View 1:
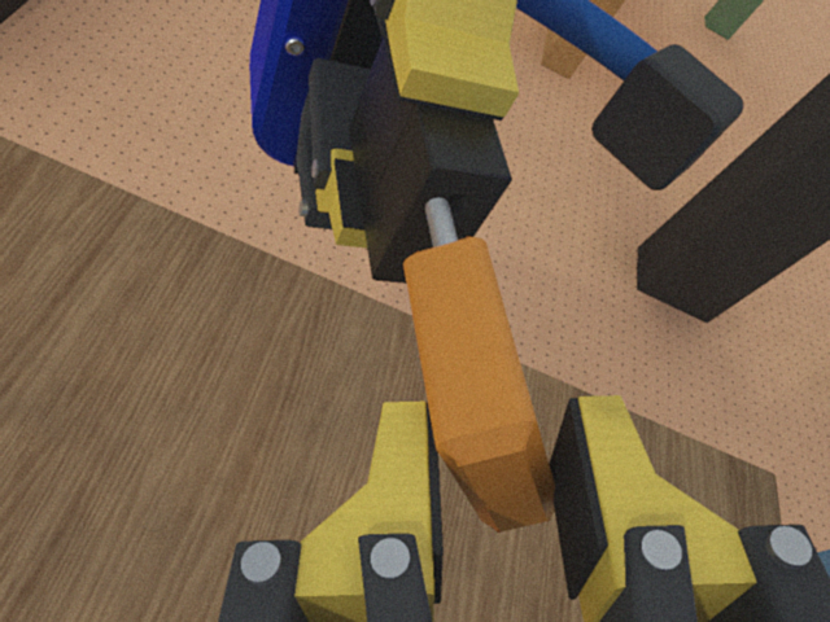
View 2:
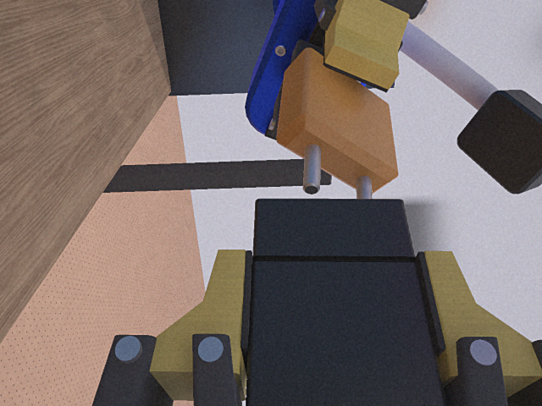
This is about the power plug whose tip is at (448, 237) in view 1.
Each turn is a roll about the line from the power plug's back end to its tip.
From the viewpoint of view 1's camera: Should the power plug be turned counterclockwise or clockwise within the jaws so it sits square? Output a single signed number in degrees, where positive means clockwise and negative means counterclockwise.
14
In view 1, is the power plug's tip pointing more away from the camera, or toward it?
Away
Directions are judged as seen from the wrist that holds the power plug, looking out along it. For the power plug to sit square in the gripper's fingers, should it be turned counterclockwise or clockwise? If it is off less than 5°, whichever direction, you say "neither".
Clockwise
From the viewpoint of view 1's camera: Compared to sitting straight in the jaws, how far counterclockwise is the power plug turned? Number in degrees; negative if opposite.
14
